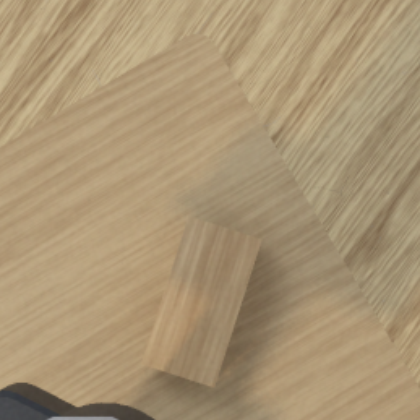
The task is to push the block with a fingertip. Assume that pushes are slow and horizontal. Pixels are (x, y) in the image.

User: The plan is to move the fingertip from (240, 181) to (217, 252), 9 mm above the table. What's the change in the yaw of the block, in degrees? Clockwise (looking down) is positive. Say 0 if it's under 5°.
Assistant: 0

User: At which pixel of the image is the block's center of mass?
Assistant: (202, 300)

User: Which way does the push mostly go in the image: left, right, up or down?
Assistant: down
